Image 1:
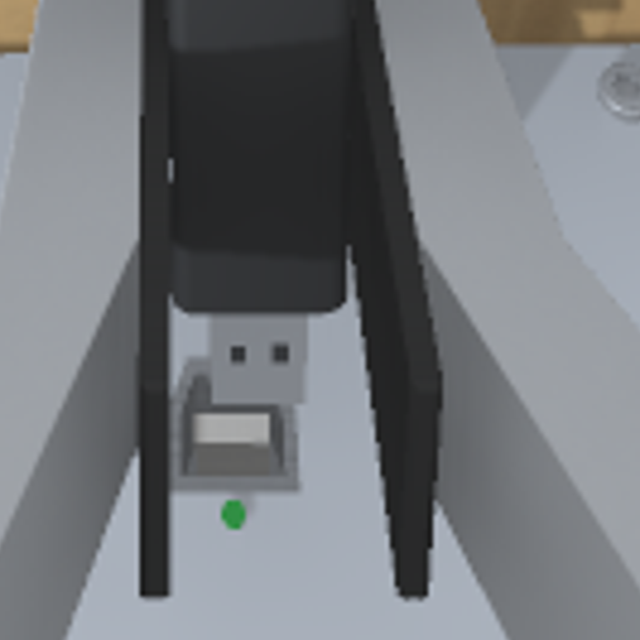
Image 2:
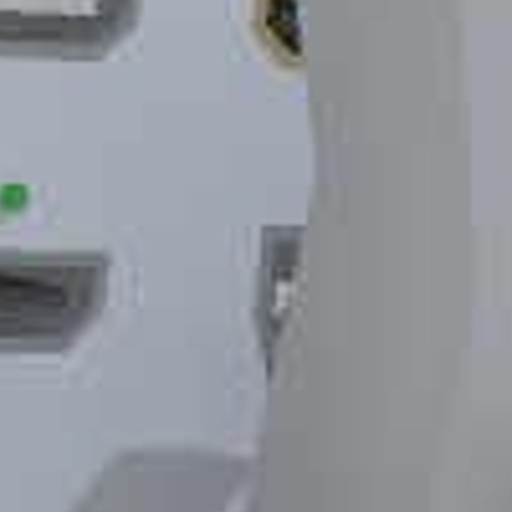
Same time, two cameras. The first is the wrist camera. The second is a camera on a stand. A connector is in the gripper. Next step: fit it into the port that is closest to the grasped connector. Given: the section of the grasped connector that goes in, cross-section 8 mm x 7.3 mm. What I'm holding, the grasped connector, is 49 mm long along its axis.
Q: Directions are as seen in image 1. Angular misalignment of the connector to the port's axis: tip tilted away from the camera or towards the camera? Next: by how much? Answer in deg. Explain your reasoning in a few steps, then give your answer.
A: If it were straight, the connector would be seen about 23° from end-on
It's seen about 42° from end-on
Its back end leans 42 - 23 = 19° away from the camera, so its tip points towards the camera
Answer: Towards, 19°
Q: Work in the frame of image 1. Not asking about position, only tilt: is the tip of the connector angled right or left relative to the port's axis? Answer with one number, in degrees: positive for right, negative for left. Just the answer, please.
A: -2
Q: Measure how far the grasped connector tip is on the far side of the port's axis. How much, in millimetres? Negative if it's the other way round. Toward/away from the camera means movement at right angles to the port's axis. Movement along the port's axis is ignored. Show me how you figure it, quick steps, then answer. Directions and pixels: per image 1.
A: Image 1: tip at (256, 368), port at (231, 423)
Image 2: tip at (314, 349), port at (318, 299)
Let g be the gap along the axis, d the offset away from image 1's camera, and s the offset to the right in image 1
s ≈ 2.3 mm
In image 1 it looks 3.9 mm out along the axis: 0.37 g + 0.93 d - 0.02 s = 3.9
In image 2 it looks 0.6 mm out along the axis: 0.63 g + 0.16 d - 0.76 s = 0.6
Solving: g = 2.9 mm, d = 3.1 mm
Answer: 3.1
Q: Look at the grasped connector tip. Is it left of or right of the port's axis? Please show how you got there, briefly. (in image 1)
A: Tip at (256, 368), port at (231, 423)
Gap along the axis ≈ 3.0 mm
Pushed straight in, it lands at (256, 384)
Its miss has a component of 26.7 px right
Scale that way ≈ 11.54 px/mm
Offset = 26.7 / 11.54 = 2.3 mm
Answer: Right
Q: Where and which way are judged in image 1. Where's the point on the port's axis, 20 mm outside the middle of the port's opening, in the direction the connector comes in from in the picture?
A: (225, 312)
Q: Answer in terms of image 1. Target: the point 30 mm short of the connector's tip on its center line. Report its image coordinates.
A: (256, 79)
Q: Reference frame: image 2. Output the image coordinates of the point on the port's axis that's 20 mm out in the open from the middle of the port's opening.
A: (501, 343)
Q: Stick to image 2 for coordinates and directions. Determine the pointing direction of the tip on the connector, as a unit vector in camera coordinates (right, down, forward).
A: [-0.61, -0.35, 0.71]
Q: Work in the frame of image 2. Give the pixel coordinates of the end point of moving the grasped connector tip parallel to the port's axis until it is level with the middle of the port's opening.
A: (288, 343)
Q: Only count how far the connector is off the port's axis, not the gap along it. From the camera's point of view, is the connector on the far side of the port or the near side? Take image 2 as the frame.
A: The near side
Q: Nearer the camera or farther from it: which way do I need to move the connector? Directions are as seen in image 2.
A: Farther from it.
